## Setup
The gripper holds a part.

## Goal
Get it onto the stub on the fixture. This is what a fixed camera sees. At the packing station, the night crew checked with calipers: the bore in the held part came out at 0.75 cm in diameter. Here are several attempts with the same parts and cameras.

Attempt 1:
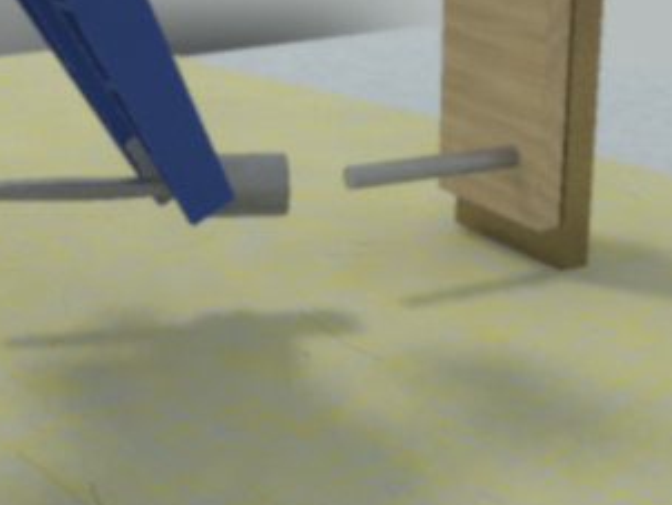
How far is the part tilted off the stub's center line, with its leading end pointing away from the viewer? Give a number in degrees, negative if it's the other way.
-18
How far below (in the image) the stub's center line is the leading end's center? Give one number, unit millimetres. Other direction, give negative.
-0.5

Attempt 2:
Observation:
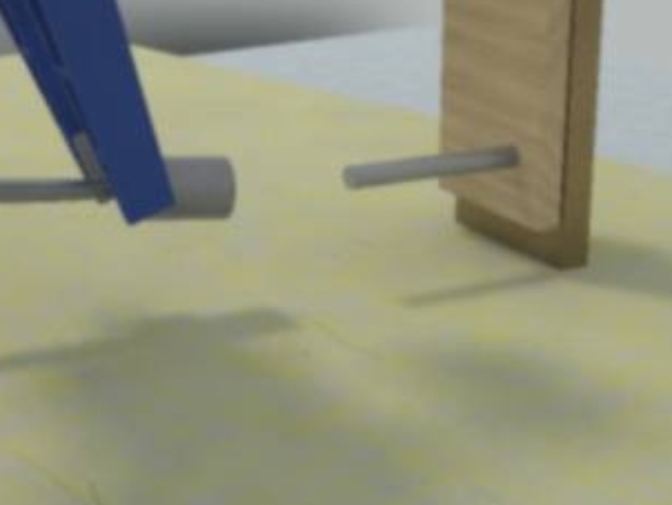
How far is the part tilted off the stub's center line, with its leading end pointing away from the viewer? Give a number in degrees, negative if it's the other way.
-4
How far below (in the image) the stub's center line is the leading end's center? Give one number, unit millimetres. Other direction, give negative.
-1.7

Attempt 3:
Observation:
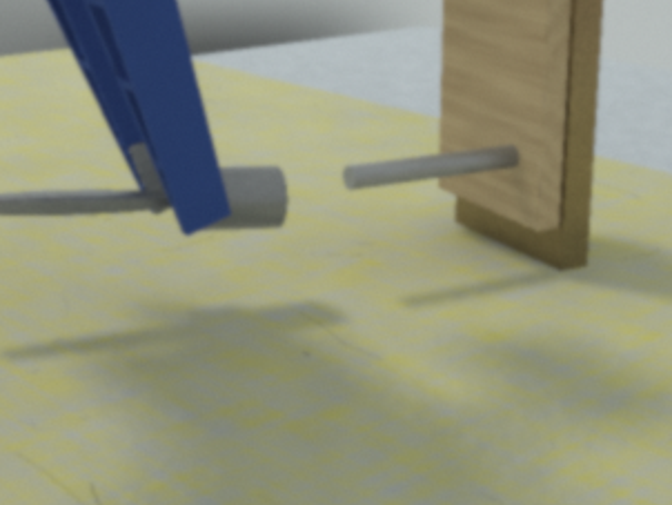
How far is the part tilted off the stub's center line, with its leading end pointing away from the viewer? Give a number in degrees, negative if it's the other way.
-7
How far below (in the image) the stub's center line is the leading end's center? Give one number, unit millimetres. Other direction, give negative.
2.6

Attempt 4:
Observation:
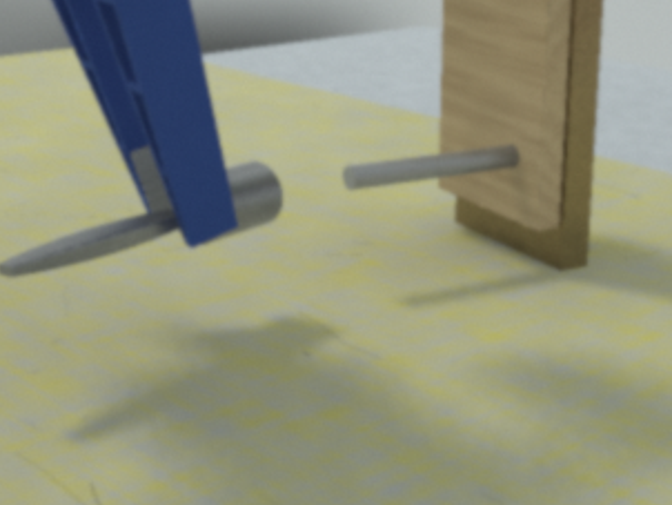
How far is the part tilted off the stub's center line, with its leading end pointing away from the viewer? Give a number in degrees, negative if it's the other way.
25
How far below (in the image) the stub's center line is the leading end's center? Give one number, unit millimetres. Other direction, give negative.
0.7

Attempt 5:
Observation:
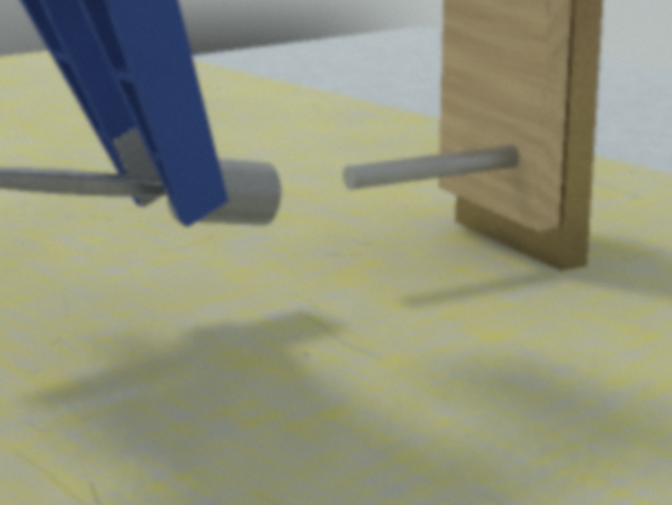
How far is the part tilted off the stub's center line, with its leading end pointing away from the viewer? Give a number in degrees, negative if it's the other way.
7
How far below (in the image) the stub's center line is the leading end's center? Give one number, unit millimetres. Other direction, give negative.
1.3

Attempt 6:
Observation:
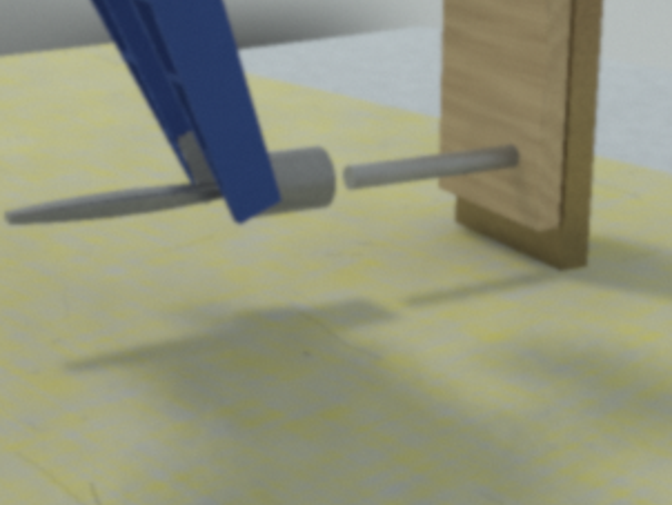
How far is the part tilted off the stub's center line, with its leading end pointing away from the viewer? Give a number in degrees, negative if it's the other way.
0
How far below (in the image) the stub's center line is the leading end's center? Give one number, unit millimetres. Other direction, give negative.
-1.3

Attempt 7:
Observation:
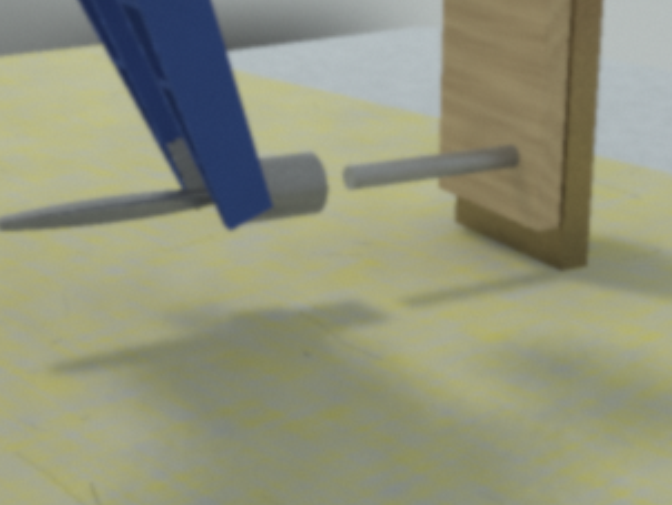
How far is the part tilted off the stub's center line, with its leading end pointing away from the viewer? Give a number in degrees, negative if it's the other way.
0
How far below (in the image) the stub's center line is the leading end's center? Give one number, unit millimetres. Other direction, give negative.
0.0
